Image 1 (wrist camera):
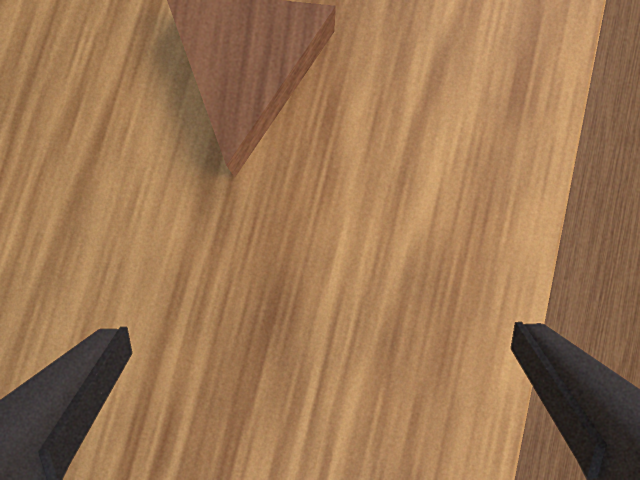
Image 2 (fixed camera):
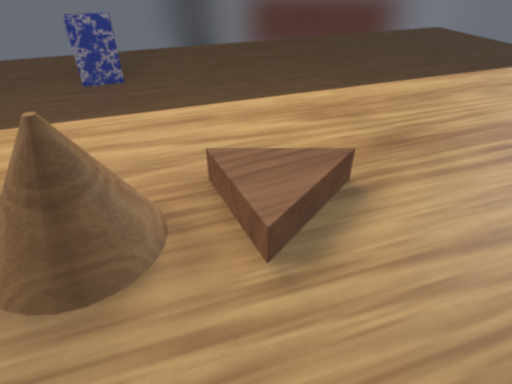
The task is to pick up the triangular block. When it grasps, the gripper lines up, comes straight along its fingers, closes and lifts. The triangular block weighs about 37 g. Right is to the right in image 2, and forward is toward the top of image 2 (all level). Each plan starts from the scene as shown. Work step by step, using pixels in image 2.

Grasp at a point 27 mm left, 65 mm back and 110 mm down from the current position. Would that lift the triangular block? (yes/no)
Open fingertips: [318, 134] and [419, 189]
Their height above the table: 14 mm
Way in: clear.
Between the pads: nothing. They close 4 mm to the side of it.
Answer: no

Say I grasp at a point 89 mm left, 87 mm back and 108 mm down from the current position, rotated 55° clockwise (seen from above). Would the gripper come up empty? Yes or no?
Open fingertips: [223, 217] and [278, 143]
Their height above the table: 16 mm
Way in: clear.
The fingers overlap it by 8 mm from their tips.
They meet a corner or a slope.
That's too steep for friction to hold.
Answer: Yes
